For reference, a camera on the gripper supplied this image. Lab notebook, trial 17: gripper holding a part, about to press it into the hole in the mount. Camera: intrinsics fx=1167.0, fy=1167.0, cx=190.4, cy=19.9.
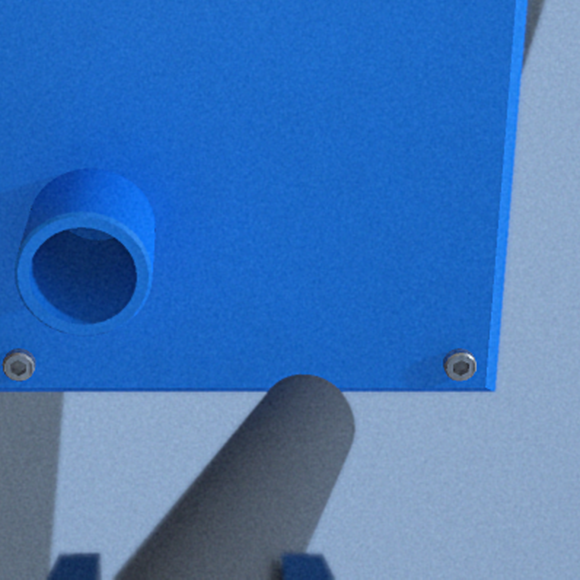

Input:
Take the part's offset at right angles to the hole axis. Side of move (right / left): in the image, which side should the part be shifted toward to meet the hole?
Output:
Left
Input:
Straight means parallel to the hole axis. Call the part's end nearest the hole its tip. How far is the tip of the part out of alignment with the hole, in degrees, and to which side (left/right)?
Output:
15 degrees, right
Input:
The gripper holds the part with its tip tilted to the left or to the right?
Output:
The tip is tilted to the right.
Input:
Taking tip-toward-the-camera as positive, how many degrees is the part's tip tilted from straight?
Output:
-20 degrees
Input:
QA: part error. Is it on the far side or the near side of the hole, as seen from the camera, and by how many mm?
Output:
Far side, 10.6 mm
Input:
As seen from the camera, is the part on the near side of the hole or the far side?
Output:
far
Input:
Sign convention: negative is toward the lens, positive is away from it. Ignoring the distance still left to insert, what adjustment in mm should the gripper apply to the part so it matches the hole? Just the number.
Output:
-10.6
